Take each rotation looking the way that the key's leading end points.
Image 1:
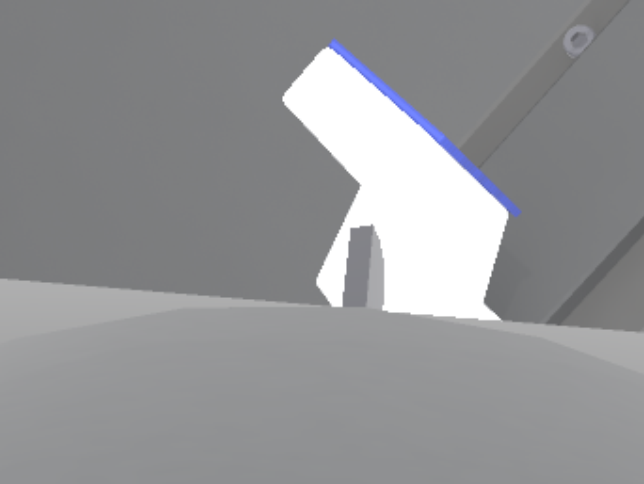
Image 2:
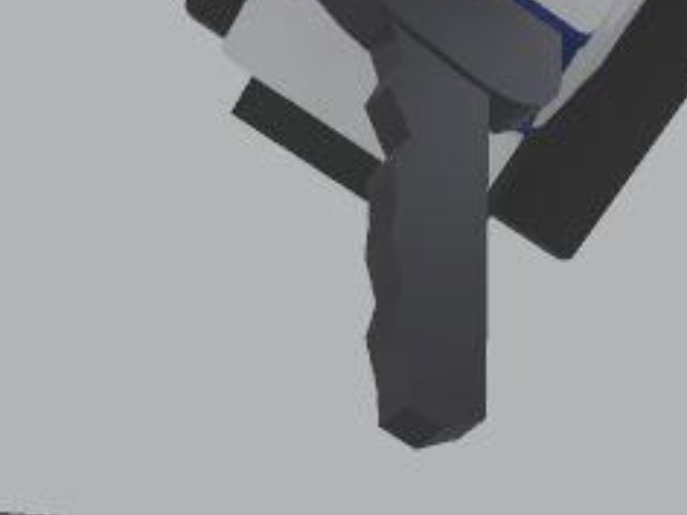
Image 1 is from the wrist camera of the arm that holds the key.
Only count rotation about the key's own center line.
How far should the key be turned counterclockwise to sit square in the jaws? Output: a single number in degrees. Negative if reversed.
-16
